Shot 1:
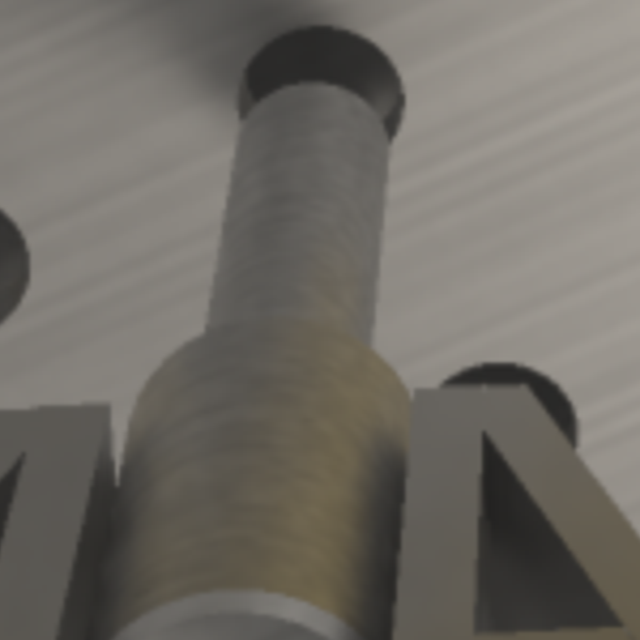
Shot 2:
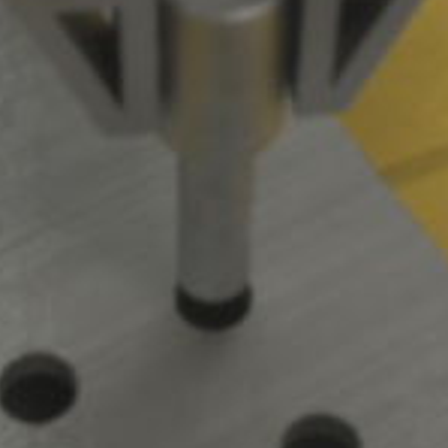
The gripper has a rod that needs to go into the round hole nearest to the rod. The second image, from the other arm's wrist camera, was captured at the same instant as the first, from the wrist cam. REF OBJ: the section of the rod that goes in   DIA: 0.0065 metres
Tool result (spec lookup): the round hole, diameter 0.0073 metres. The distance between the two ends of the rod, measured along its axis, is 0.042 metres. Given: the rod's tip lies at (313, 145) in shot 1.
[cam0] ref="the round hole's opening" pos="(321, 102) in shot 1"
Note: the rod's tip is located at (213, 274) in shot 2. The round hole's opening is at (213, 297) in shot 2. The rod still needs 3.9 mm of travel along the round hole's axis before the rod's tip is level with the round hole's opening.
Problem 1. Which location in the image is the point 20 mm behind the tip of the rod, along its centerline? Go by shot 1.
(282, 390)

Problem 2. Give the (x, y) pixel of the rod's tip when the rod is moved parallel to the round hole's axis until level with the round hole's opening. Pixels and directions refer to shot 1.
(319, 103)

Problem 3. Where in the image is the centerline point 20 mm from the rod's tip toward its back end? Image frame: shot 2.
(217, 140)

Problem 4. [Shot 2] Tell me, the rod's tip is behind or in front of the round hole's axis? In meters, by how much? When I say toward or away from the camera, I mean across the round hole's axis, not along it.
0.000 m

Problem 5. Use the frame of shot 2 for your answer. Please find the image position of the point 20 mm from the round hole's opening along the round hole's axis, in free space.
(216, 168)

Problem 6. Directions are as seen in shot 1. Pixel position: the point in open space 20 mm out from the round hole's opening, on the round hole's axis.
(290, 335)

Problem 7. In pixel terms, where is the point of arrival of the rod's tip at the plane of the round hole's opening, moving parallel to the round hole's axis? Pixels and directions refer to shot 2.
(212, 297)

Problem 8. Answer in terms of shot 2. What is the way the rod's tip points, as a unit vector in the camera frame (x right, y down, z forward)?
[-0.05, 0.63, 0.77]

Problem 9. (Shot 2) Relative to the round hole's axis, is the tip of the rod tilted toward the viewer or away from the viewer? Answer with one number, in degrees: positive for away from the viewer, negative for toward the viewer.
0

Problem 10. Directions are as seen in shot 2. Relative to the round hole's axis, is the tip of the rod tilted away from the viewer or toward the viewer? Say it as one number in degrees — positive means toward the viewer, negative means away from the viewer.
0

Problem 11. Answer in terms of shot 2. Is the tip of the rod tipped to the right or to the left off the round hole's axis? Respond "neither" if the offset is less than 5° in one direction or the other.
neither

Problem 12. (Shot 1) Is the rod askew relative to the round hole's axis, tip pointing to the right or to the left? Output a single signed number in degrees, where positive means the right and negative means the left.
0

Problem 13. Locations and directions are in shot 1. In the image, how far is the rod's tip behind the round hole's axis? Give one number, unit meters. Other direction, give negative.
0.000
